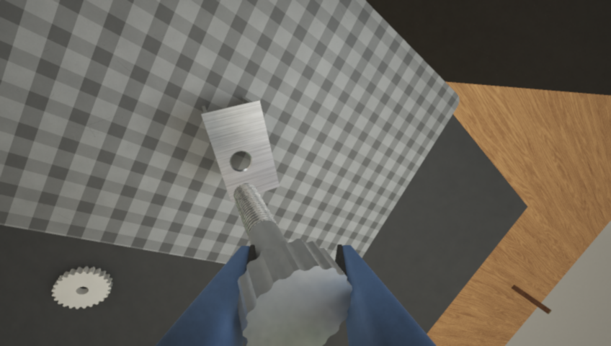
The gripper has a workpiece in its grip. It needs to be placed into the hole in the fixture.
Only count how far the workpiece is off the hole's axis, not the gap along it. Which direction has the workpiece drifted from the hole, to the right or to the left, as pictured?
It has drifted to the left.
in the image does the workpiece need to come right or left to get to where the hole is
right
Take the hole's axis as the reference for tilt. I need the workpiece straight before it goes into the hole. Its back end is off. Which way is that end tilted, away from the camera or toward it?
Toward the camera.
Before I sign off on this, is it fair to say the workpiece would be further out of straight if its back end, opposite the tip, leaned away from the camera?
No
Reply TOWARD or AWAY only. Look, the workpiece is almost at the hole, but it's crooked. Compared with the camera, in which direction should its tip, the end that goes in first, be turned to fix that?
TOWARD
